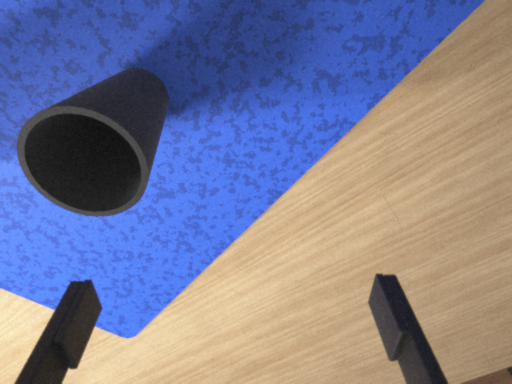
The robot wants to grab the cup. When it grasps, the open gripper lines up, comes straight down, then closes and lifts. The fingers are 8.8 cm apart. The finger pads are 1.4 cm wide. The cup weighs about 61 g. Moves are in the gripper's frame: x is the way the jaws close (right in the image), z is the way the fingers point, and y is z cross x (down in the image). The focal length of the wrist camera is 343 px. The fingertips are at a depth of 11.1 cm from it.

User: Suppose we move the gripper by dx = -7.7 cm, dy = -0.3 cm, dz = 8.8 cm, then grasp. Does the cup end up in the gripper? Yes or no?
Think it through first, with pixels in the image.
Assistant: Open fingertips: [9, 157] and [177, 155]
Their height above the table: 10.2 cm
Way in: clear.
The fingers overlap it by 0.8 cm from their tips.
Width at the pads: 6.2 cm
Once gripped, the pads press on it head-on.
Weight: about 61 g
Center of mass: [118, 124], 0.3 cm horizontally from the middle of where it's gripped
The pads can hold that.
Answer: Yes

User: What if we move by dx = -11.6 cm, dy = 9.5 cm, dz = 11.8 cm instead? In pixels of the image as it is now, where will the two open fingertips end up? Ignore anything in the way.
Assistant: [30, 255] and [148, 253]

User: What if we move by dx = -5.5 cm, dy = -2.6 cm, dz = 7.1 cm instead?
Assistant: [16, 131] and [213, 129]

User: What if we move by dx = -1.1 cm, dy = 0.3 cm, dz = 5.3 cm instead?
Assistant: [116, 205] and [309, 202]
